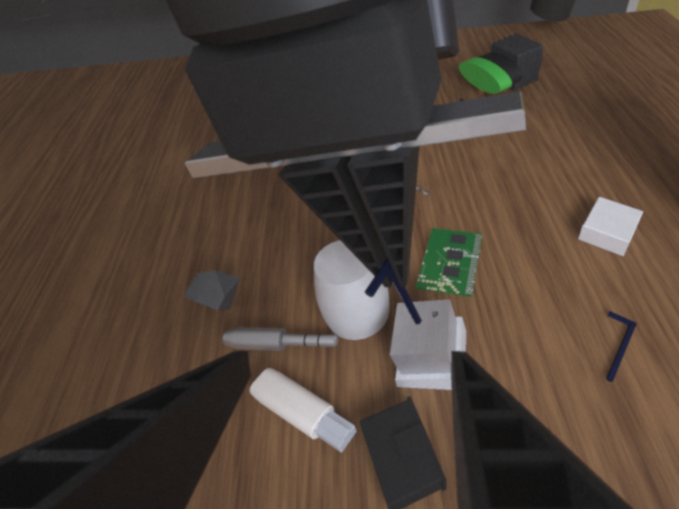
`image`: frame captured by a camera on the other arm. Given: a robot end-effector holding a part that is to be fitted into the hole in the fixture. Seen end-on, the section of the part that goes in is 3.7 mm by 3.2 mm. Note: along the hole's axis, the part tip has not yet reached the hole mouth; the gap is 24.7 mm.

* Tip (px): (418,321)
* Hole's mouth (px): (434,313)
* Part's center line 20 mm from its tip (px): (404,294)
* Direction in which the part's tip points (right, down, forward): [0.25, 0.64, 0.72]
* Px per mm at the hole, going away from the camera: 1.6
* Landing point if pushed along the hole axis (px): (430,350)
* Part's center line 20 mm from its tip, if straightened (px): (406,294)
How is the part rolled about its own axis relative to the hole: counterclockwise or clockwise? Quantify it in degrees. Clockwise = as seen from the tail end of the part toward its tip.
Hard to tell from this view: somewhere between 49.0° clockwise and 10.0° clockwise. I'd look again from closer, or from another side.
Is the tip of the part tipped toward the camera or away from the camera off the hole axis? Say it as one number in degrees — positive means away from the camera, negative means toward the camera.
0.1
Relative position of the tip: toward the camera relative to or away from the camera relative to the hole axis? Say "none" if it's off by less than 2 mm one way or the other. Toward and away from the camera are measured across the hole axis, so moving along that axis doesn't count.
Toward
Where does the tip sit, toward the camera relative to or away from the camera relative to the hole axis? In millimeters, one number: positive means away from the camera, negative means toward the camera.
-18.4
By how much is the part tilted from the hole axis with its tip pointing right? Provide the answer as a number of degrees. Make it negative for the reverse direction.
2.3
